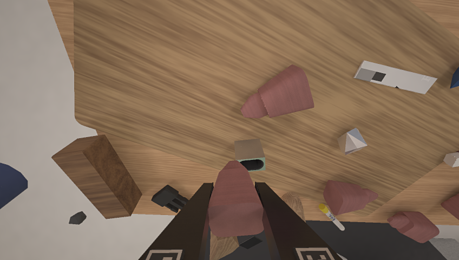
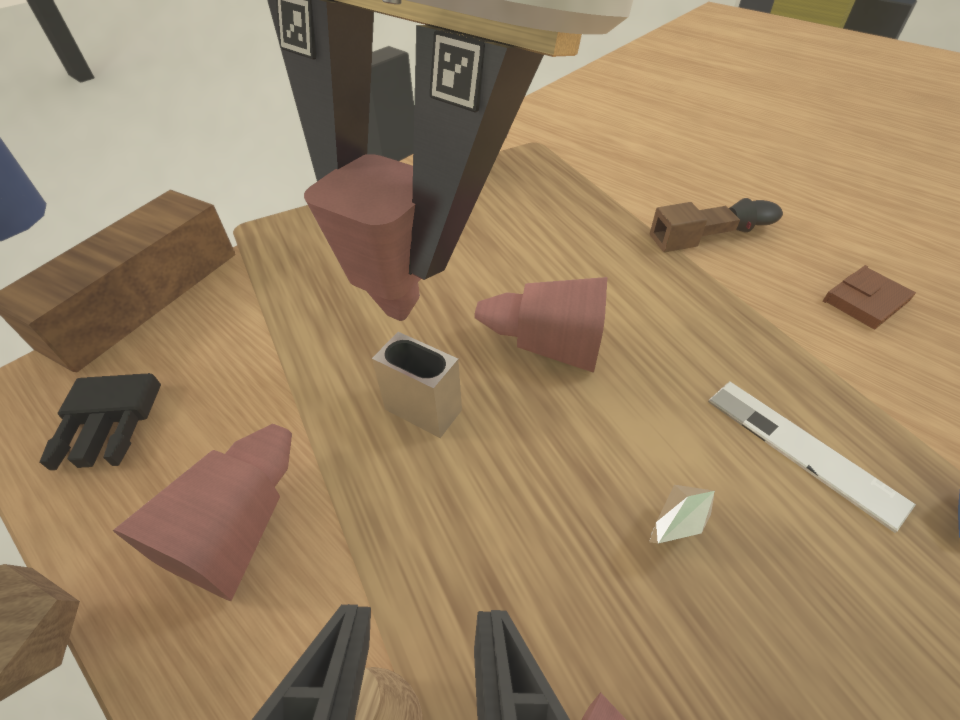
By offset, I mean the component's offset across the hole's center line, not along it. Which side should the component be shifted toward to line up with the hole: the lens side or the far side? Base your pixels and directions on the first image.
the far side
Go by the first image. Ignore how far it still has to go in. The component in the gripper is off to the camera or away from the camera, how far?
To the camera, 12.4 mm.
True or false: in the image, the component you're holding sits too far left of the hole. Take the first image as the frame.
True
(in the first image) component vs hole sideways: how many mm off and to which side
17.8 mm, left
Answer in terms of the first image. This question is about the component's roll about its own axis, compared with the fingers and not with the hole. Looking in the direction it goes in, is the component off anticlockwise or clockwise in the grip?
anticlockwise
